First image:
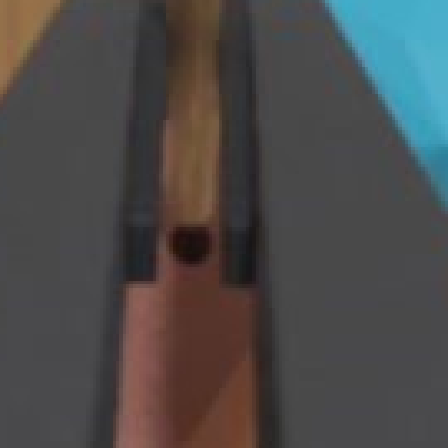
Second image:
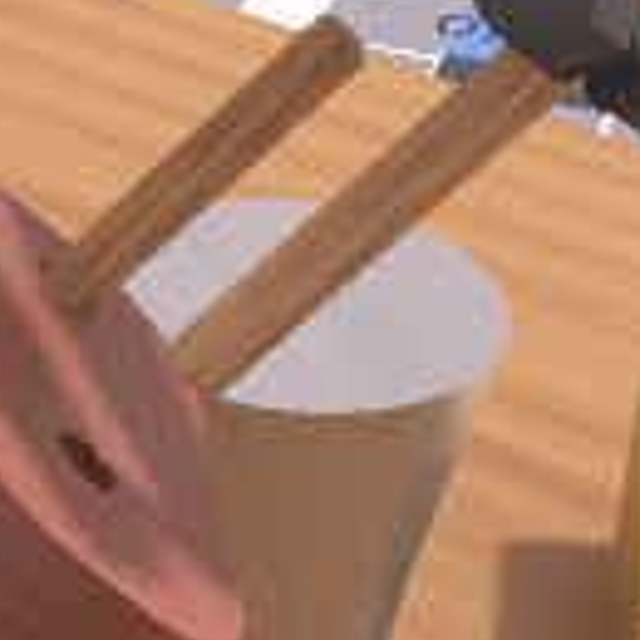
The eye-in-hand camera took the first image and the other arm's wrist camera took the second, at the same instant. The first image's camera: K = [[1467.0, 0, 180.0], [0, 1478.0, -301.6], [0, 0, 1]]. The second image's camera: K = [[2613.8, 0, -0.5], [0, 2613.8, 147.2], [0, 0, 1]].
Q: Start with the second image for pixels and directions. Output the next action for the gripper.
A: It's lined up and straight, so slide it straight in.
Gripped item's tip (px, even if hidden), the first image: (191, 207)
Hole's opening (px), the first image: (190, 242)
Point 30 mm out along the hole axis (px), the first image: (193, 98)
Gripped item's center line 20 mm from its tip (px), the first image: (193, 108)
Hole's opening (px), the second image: (88, 459)
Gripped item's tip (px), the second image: (188, 374)
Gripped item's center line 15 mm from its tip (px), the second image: (382, 203)
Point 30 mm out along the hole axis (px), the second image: (476, 117)
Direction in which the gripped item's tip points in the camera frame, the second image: [-0.69, 0.65, 0.30]
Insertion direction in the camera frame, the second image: [-0.69, 0.66, 0.30]
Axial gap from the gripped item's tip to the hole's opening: 8.0 mm
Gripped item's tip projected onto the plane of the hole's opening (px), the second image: (89, 460)
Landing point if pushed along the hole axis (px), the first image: (190, 241)
